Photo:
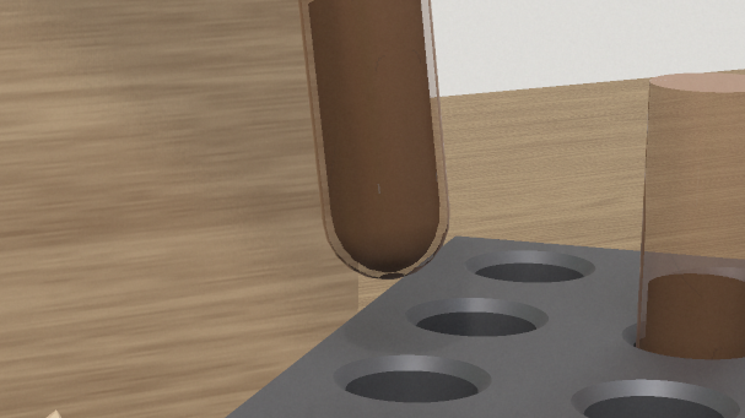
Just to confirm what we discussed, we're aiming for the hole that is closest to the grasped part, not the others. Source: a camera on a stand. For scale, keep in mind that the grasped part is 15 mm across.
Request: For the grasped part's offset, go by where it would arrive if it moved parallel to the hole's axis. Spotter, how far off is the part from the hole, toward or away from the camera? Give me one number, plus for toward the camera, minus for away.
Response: -4.7 mm

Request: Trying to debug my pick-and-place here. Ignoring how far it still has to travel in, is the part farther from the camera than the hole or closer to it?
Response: Farther

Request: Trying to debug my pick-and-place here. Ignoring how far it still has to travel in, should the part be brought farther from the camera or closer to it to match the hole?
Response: Closer

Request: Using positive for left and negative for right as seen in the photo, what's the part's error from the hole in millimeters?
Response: +2.5 mm

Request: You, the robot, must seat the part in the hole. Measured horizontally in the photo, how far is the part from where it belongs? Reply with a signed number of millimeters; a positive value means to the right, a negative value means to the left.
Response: -2.5 mm

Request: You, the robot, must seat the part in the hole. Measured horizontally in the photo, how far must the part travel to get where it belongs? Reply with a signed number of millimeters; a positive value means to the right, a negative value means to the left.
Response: +2.5 mm

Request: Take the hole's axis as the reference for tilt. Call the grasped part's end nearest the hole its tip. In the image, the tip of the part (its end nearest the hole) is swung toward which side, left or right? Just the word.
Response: right

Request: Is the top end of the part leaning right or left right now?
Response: Left
